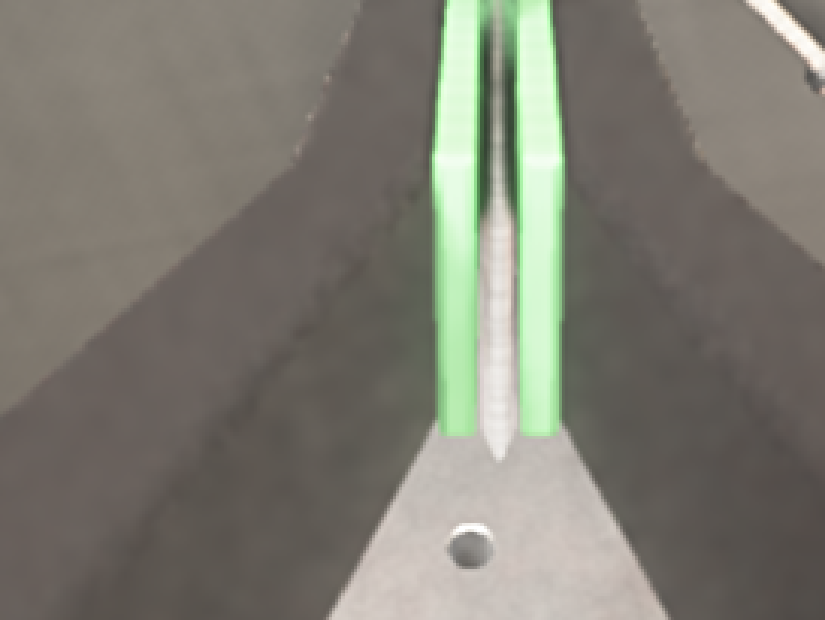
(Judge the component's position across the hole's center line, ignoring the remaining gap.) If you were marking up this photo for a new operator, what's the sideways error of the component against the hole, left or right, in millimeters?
Right, 2.5 mm
